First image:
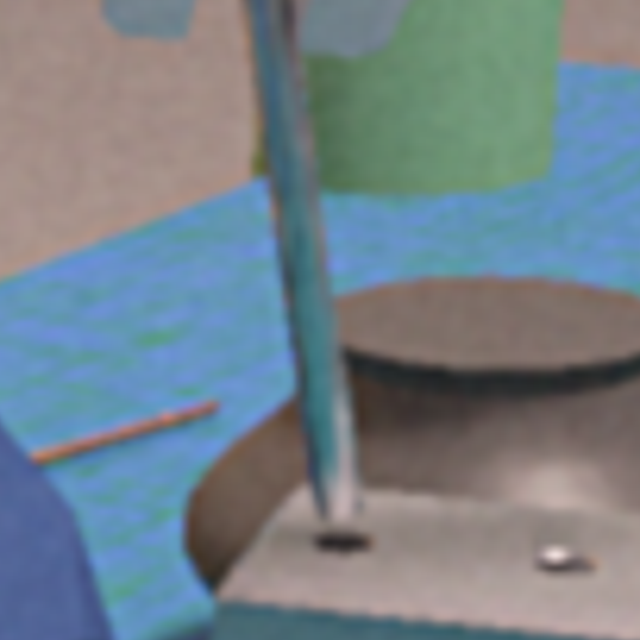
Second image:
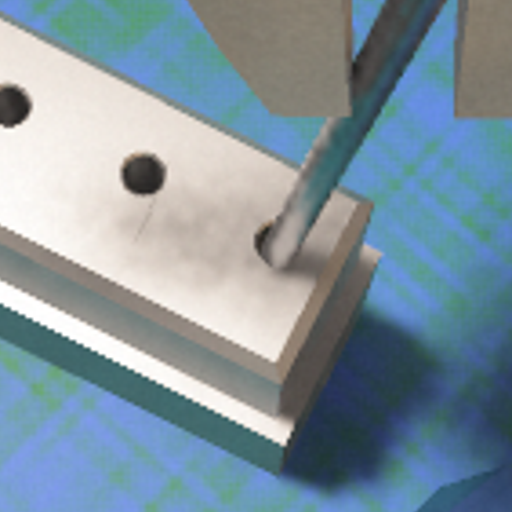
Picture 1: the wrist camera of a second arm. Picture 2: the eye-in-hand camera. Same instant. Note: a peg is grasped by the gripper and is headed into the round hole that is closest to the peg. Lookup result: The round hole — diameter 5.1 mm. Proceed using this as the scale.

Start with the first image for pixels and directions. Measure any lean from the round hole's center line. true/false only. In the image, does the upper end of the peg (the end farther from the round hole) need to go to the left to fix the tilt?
false
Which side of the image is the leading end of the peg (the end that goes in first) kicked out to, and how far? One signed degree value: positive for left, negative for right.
-9°
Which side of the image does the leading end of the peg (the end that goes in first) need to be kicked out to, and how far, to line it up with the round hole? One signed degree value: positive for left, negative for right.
9°
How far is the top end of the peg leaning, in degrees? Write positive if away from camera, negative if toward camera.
-4°
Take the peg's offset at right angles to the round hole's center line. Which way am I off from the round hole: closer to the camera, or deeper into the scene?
Deeper into the scene.
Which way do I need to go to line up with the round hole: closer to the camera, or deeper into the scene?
Closer to the camera.
